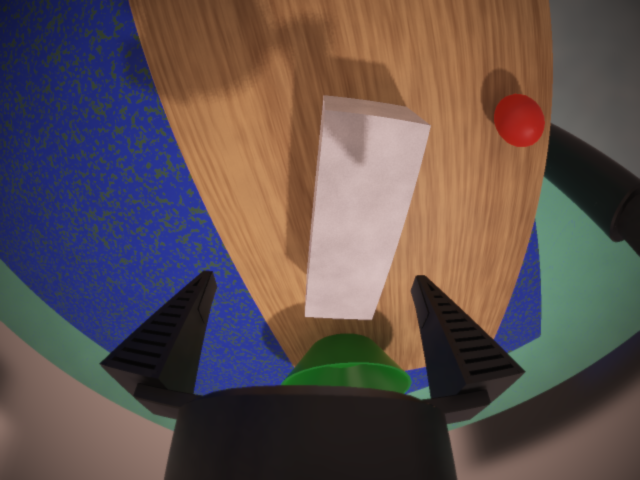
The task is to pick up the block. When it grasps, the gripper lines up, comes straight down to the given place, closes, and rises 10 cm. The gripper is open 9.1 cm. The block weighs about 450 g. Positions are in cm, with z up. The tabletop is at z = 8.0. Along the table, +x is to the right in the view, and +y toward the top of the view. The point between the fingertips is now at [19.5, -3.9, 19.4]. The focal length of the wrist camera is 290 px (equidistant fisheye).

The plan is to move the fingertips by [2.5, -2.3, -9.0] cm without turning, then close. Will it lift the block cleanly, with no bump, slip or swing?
Yes.

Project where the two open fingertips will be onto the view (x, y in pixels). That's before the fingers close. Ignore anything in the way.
[288, 215] and [408, 218]
